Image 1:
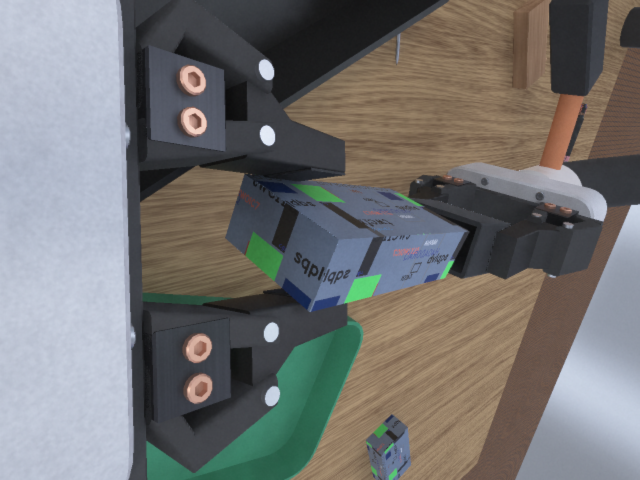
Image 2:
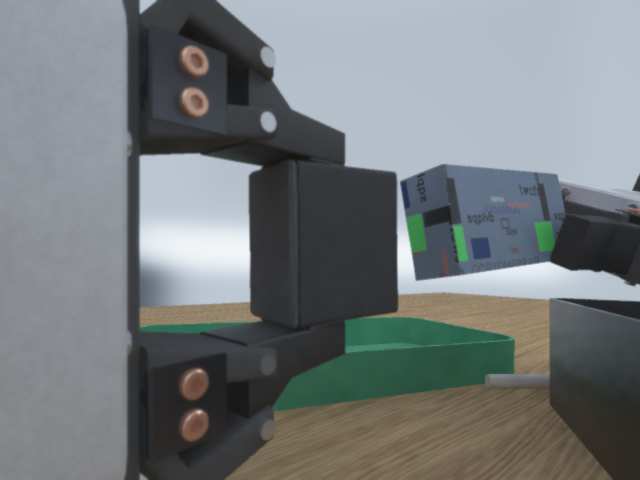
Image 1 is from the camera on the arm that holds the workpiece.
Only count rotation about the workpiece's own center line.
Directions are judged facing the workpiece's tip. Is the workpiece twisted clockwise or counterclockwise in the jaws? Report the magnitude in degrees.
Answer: 29 deg counterclockwise
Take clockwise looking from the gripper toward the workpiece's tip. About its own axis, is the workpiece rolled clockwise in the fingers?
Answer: yes
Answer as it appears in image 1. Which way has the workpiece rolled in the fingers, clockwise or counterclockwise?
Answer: clockwise
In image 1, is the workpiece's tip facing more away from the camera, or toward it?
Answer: away
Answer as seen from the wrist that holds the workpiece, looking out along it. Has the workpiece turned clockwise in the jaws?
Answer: yes
